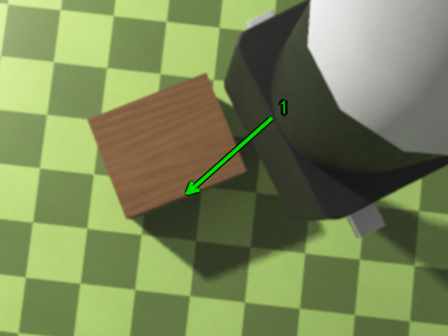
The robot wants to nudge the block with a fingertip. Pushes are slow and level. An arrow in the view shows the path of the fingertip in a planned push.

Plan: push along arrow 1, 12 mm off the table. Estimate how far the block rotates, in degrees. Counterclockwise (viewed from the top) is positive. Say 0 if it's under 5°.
-29
